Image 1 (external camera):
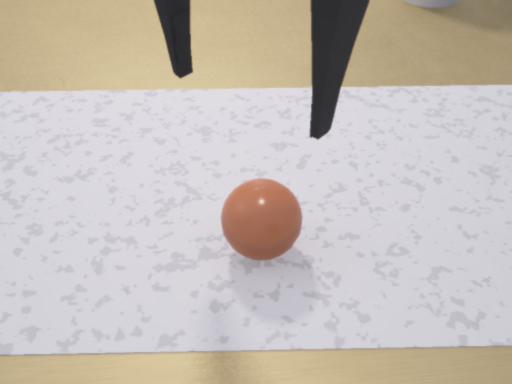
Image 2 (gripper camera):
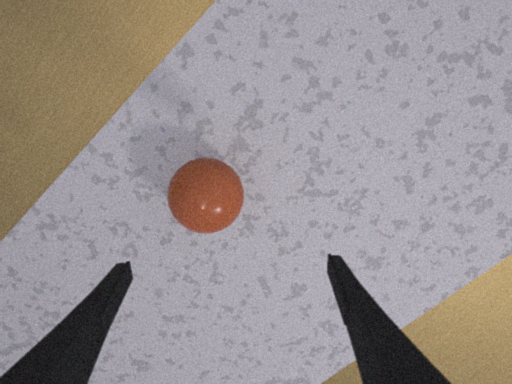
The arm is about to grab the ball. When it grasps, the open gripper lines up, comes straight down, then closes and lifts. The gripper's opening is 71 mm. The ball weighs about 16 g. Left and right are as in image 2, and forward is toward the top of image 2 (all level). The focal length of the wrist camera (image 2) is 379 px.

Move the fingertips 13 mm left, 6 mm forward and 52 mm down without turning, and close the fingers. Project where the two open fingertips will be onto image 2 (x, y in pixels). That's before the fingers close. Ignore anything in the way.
(132, 198) and (279, 193)

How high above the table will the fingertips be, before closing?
19 mm

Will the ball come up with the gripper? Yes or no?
Yes

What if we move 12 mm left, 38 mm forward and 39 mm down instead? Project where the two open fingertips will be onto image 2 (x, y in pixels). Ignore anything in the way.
(118, 139) and (287, 133)

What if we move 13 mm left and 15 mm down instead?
(109, 248) and (287, 242)

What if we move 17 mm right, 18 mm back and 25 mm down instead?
(192, 272) and (352, 266)

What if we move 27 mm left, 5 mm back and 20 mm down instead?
(82, 253) and (252, 247)

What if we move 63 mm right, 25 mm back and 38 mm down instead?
(291, 266) and (437, 261)

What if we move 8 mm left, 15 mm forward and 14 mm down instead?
(115, 215) and (301, 209)

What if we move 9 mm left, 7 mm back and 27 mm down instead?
(131, 248) and (294, 242)

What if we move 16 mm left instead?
(87, 270) and (283, 263)
